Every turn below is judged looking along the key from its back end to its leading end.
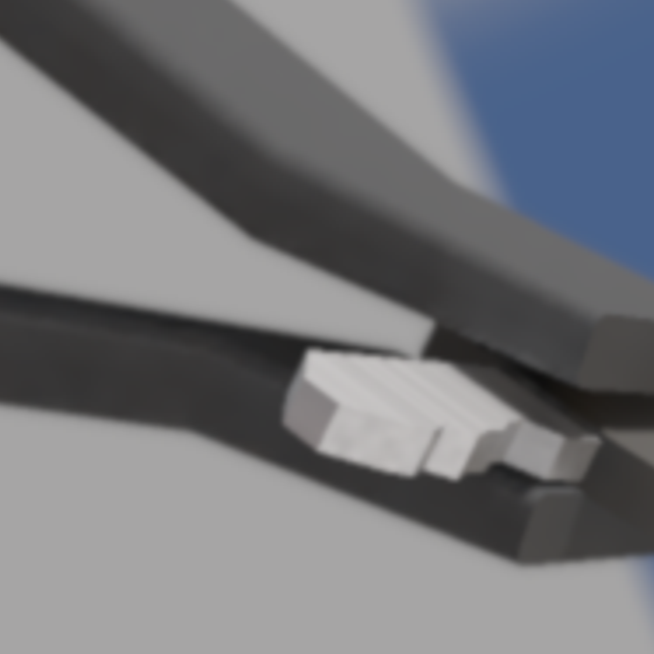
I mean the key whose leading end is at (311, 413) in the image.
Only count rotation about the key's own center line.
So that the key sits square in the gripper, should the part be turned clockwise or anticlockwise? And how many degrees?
Clockwise, 9 deg
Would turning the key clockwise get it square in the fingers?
Yes
